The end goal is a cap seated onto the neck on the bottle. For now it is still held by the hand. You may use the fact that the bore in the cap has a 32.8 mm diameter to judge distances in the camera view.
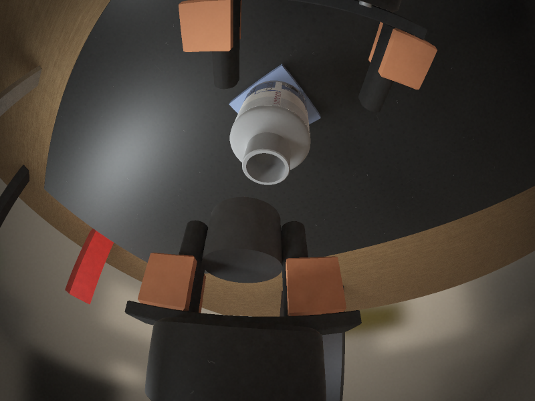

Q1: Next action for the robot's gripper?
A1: Swing the cap's tail end 5° left and 4° away from the camera, pivoting on its leading end. Shift the cap 6.3 mm right and 1.2 mm away from the camera. Then guide it straight on.
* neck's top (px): [265, 168]
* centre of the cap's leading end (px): [245, 220]
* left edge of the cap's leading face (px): [211, 216]
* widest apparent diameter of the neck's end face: 46 px
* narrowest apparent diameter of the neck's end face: 34 px
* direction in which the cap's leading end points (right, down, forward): [0.00, -0.72, 0.69]
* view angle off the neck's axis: 42°
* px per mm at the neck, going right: 1.5
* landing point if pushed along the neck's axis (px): [256, 165]
